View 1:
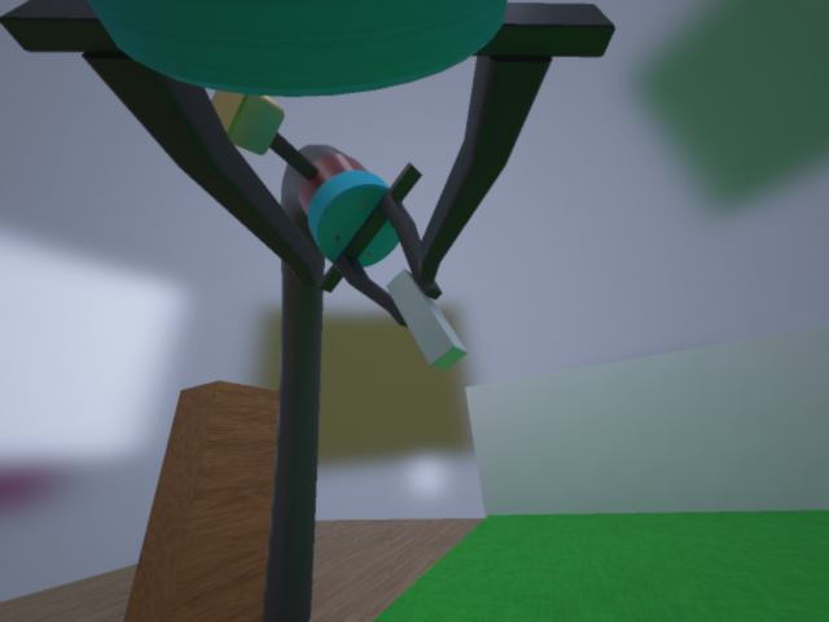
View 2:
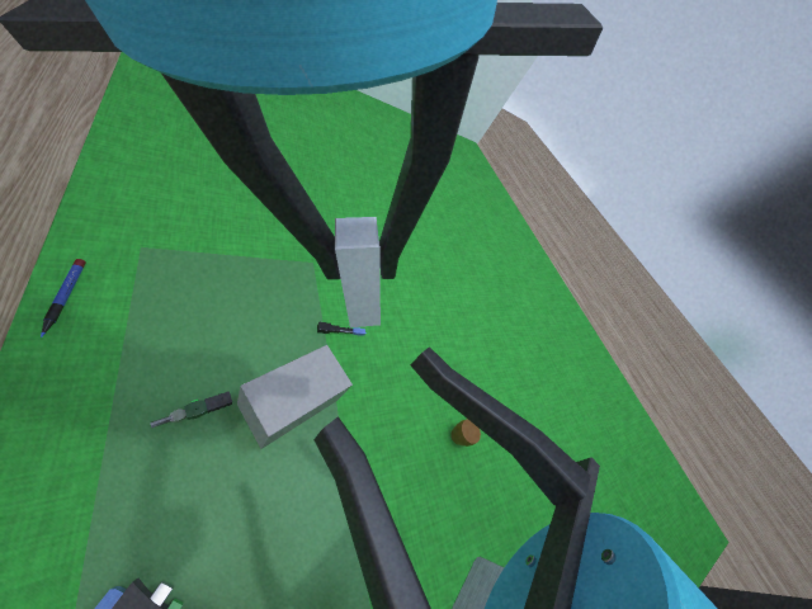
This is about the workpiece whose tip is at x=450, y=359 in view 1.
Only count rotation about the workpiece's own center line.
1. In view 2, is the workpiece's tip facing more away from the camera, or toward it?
Away

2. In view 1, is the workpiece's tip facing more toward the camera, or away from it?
Toward

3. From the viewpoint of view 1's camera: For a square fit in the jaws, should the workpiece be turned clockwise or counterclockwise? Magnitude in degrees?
6° counterclockwise

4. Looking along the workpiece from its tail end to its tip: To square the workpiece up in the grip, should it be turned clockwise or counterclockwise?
Clockwise
